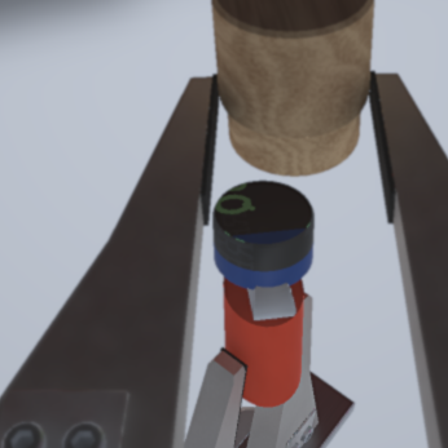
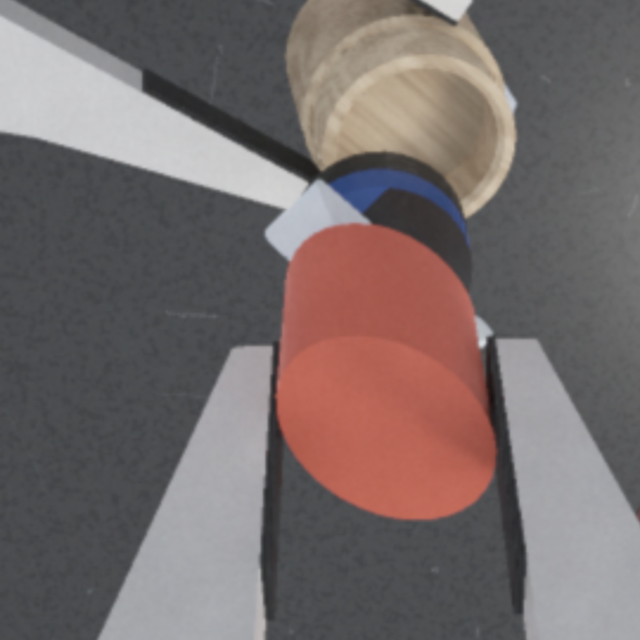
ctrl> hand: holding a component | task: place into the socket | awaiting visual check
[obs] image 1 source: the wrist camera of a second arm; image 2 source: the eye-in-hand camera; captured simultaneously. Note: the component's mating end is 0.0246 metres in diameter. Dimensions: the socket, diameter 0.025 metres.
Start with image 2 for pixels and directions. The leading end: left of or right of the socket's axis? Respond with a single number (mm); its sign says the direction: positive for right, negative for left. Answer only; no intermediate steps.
-9.9
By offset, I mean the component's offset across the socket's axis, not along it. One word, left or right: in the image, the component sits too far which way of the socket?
left
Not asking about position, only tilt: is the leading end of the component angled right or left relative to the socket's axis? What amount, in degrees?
right, 7°
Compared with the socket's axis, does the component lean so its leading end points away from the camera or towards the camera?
away
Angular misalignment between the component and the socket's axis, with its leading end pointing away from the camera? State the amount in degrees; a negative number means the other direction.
6
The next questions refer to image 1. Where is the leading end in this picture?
[263, 210]
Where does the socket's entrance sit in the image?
[293, 129]
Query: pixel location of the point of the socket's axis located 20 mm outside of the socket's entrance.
[294, 189]
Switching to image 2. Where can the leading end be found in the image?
[378, 228]
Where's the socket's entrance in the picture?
[419, 147]
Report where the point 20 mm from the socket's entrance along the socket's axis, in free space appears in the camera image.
[445, 206]
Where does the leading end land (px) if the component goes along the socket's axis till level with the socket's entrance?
[357, 166]
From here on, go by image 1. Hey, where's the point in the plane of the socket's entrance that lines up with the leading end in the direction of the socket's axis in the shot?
[260, 149]
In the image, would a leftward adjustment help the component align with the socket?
No
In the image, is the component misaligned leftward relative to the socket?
Yes
